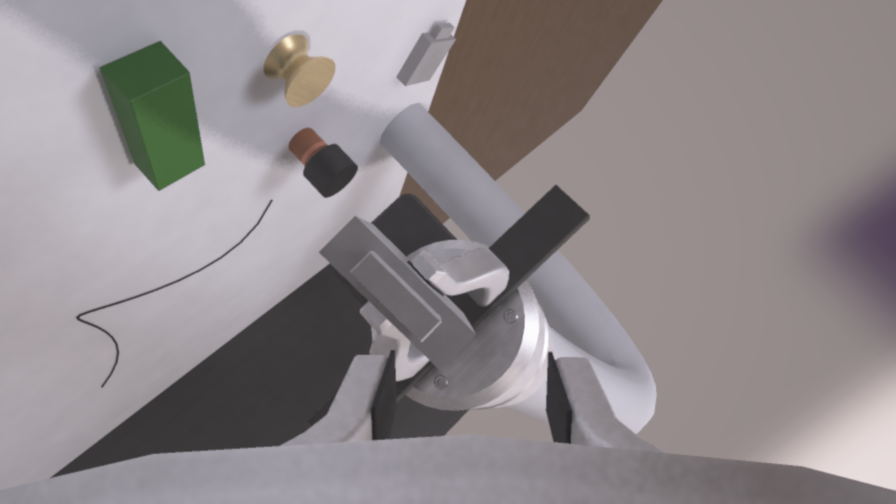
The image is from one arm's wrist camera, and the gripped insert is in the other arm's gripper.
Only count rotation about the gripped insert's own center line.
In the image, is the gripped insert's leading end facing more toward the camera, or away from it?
toward

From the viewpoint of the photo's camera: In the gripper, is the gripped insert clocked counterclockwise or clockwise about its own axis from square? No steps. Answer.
counterclockwise

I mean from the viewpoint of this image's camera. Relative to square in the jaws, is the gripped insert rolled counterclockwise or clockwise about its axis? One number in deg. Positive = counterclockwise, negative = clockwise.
2

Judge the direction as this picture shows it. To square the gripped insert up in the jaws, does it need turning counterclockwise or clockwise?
clockwise

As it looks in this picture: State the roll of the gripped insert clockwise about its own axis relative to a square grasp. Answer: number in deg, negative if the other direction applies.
-2
